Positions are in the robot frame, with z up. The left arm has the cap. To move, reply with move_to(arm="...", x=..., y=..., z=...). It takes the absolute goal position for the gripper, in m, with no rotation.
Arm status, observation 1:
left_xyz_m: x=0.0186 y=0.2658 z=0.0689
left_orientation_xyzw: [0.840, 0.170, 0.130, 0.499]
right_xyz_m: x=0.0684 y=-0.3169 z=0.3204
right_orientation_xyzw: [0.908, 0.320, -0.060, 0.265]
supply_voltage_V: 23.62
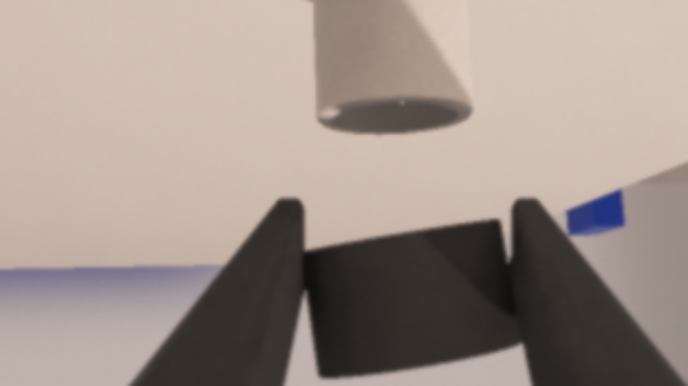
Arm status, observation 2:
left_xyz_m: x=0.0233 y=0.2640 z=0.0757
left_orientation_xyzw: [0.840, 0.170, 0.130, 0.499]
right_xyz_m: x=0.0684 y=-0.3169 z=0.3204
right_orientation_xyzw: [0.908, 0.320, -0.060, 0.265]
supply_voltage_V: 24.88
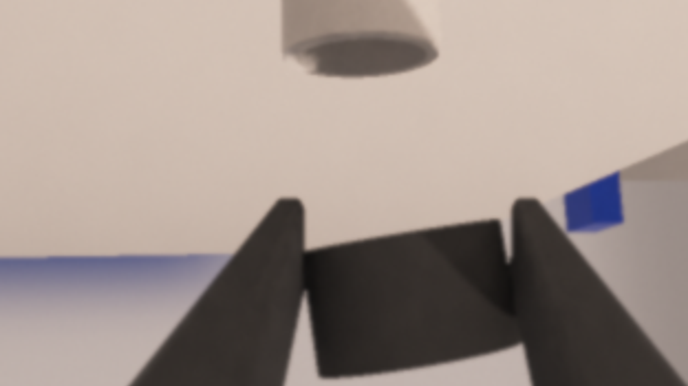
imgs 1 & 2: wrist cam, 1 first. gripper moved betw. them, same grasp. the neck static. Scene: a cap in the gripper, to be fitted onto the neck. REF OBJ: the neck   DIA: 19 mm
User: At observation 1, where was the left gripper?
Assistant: x=0.0186 y=0.2658 z=0.0689

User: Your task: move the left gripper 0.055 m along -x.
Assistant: move_to(arm="left", x=-0.0317, y=0.2640, z=0.0757)
